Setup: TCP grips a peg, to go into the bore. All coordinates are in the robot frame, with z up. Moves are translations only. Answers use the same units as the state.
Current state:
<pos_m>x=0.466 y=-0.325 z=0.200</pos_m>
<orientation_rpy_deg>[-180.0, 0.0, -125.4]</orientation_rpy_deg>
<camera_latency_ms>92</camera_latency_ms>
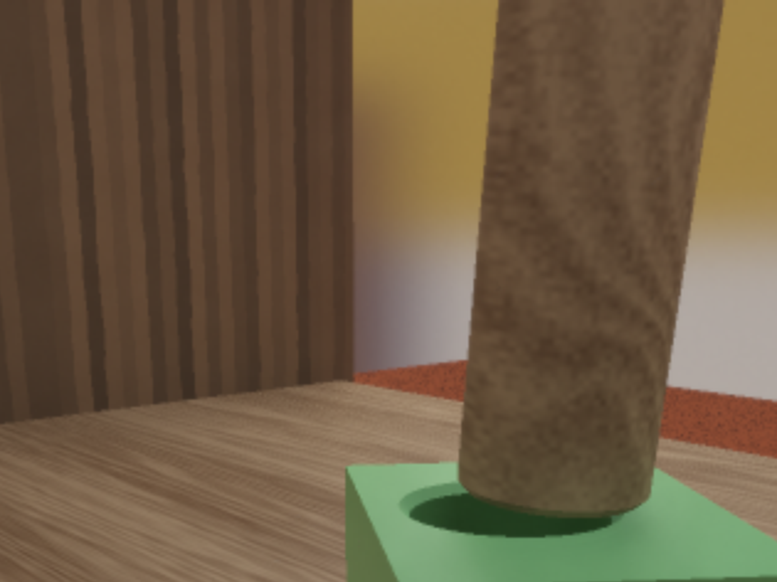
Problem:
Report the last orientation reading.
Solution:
[-180.0, 0.0, -125.4]
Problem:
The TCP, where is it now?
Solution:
x=0.466 y=-0.325 z=0.200
